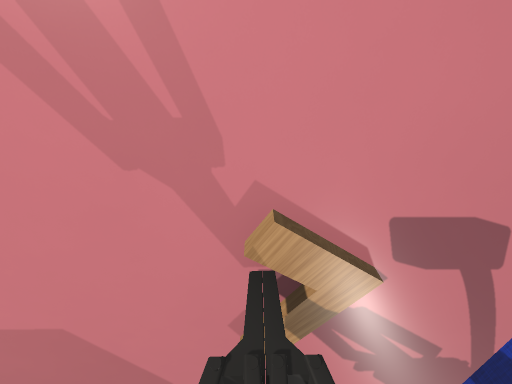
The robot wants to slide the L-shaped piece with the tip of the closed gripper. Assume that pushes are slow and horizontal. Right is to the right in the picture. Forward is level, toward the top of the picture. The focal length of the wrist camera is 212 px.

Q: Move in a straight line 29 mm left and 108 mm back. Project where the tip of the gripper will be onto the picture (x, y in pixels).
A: [227, 360]

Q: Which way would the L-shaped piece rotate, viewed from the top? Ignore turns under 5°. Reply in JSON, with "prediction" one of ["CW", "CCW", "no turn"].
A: {"prediction": "no turn"}

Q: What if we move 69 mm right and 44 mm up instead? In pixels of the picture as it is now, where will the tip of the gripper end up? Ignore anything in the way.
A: [421, 360]

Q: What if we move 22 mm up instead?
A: [263, 311]

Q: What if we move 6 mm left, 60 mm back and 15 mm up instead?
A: [252, 352]

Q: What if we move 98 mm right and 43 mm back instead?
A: [396, 317]

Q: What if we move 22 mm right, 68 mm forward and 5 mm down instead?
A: [309, 174]

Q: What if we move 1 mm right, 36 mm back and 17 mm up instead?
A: [264, 337]
